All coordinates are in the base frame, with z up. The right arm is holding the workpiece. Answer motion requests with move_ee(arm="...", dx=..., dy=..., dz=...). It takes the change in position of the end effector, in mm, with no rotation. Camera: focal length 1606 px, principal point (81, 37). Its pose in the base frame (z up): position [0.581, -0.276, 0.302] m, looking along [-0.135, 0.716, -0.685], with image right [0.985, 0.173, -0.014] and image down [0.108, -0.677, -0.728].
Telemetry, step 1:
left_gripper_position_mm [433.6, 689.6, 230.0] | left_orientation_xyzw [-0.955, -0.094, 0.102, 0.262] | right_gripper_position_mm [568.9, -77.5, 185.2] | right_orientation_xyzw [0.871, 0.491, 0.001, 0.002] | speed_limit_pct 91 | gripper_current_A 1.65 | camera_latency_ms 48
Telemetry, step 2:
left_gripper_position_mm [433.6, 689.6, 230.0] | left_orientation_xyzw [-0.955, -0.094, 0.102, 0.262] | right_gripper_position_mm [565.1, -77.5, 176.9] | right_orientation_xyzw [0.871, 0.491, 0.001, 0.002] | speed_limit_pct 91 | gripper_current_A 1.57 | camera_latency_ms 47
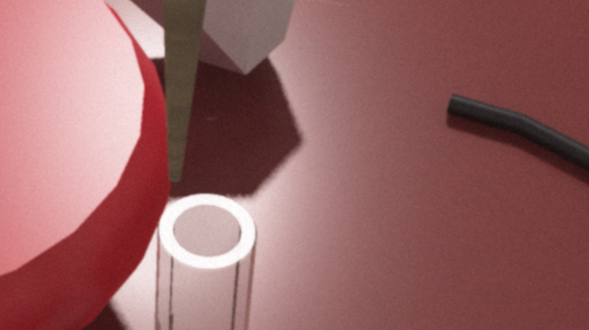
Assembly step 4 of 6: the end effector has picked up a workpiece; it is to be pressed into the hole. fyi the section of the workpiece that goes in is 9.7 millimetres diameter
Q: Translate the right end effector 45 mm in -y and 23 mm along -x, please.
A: move_ee(arm="right", dx=-23.0, dy=-45.0, dz=0.0)
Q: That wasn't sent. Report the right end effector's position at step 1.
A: [568.9, -77.5, 185.2]
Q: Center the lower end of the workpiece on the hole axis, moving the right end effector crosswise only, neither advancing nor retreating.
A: move_ee(arm="right", dx=5.3, dy=6.5, dz=0.0)
